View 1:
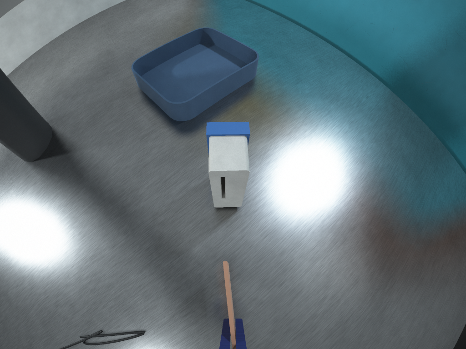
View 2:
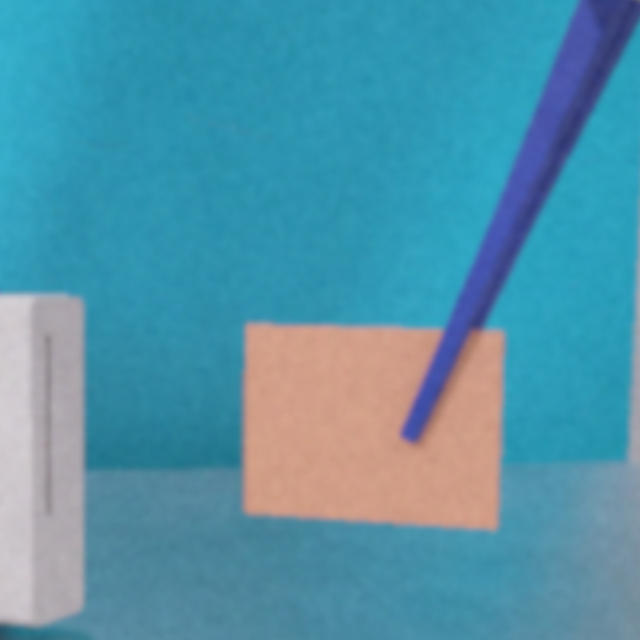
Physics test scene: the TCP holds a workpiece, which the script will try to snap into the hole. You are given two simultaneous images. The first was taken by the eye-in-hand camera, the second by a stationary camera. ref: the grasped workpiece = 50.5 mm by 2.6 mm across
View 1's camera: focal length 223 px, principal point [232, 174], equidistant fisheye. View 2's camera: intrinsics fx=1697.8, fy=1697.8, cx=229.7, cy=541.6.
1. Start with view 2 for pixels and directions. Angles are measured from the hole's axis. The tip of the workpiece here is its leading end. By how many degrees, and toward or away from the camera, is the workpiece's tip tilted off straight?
4 degrees, toward the camera.

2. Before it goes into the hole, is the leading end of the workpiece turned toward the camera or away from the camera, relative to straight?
toward

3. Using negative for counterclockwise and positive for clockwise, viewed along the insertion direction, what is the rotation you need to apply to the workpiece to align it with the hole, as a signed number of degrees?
+2°

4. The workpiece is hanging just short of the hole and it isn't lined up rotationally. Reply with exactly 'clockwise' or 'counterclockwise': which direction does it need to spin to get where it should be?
clockwise

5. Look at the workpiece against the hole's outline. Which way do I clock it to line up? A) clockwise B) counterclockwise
A

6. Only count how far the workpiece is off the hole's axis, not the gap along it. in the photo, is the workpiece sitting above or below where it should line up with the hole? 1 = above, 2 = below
1

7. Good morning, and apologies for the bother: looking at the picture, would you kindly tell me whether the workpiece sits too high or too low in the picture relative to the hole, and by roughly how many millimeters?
Too high, by 5.0 mm
